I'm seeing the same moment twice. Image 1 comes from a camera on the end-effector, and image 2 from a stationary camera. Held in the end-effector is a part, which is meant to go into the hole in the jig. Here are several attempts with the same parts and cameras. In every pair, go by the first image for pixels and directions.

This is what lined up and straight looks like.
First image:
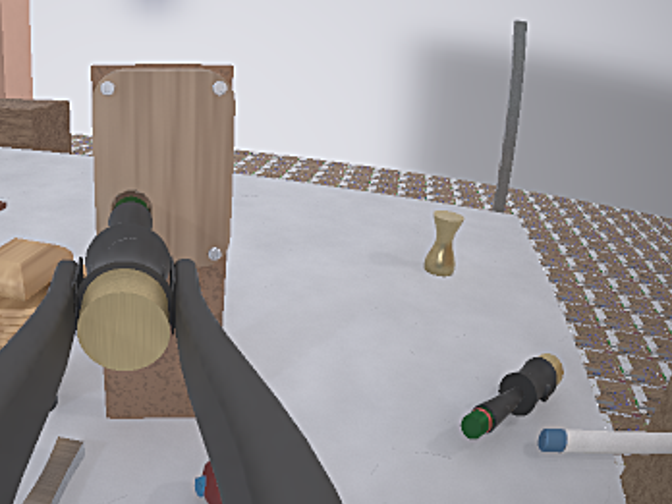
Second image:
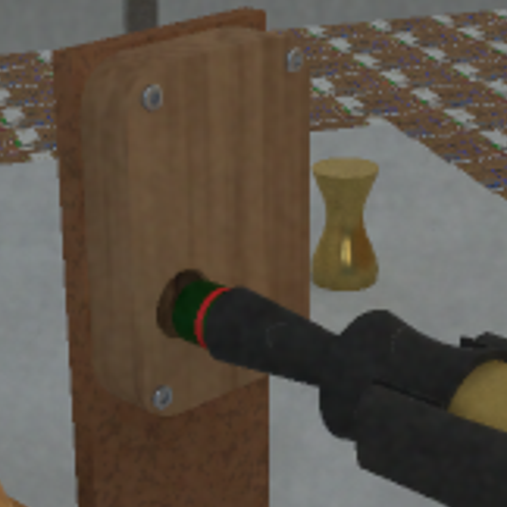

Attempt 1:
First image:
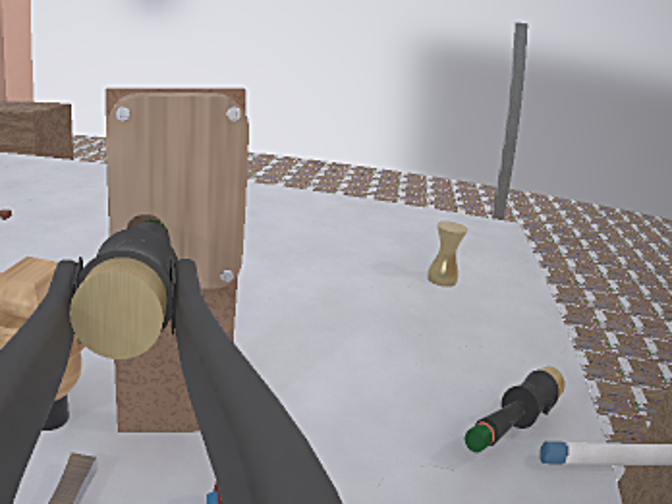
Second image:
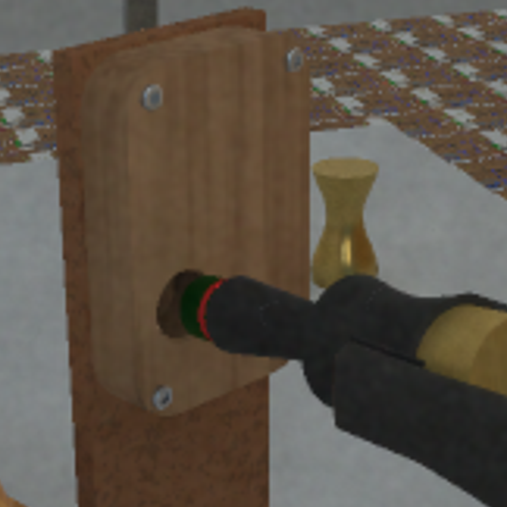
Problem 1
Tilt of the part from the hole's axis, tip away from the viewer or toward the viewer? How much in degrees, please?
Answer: Away, 9.1°
